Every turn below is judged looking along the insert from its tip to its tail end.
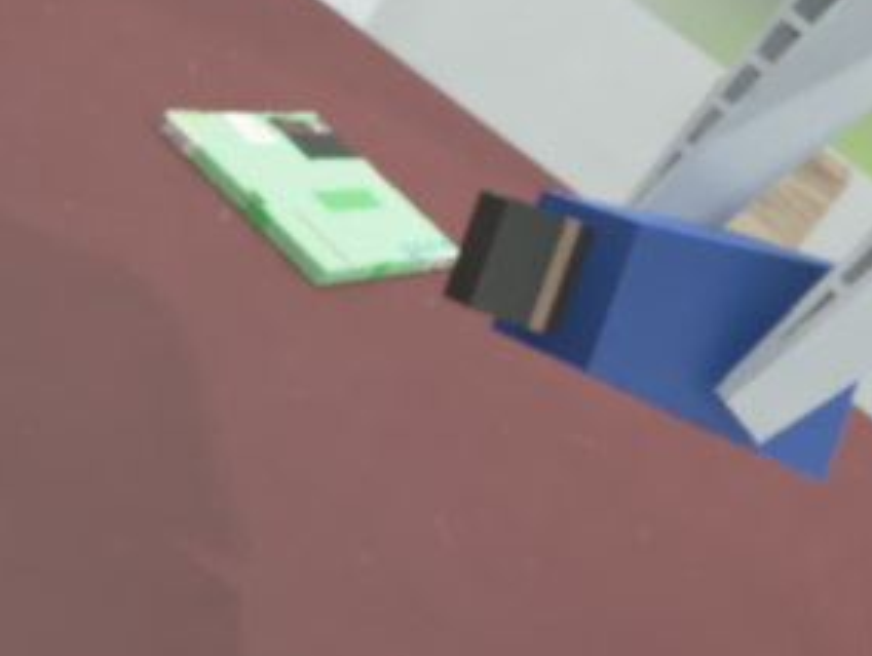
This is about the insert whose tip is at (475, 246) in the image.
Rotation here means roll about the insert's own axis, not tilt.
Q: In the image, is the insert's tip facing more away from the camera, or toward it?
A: toward

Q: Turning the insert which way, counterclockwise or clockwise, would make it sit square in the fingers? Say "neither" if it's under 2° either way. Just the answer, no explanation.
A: clockwise
